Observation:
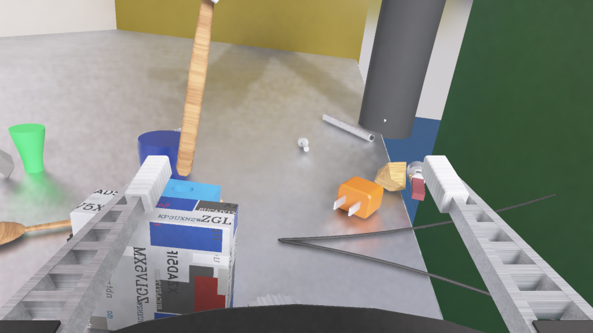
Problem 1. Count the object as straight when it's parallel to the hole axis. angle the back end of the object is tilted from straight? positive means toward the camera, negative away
+4°

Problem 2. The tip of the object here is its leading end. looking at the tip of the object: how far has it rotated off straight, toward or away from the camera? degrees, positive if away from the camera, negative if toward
+4°

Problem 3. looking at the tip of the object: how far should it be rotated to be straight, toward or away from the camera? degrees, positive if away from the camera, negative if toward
-4°

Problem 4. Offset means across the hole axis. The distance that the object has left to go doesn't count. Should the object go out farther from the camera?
Yes

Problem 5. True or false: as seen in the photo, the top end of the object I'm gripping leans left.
False
